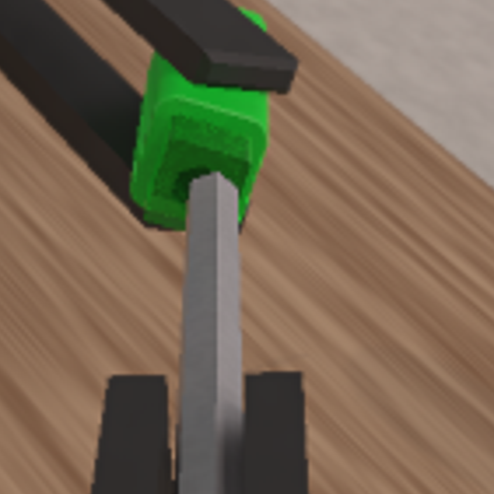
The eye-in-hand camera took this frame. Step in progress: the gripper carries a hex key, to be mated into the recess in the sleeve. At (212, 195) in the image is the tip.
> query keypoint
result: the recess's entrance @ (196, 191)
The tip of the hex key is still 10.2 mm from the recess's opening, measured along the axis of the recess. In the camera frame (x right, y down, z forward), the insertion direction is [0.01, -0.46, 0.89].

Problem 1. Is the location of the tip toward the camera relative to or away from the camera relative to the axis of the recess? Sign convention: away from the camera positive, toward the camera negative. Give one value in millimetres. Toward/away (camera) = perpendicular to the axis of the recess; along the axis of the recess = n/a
-3.9

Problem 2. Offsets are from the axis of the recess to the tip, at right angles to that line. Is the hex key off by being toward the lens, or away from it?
Toward the lens, 3.9 mm.

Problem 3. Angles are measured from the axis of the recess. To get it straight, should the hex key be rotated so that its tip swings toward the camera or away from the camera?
Toward the camera

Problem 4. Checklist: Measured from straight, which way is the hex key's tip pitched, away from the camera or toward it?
The tip is pitched 3° away from the camera.

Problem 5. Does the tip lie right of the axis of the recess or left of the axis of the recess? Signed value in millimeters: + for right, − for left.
1.2

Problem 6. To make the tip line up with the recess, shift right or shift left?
left
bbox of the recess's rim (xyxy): [170, 166, 223, 215]
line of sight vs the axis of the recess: 22 deg
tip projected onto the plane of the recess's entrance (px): (214, 146)
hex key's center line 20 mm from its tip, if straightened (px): (206, 312)
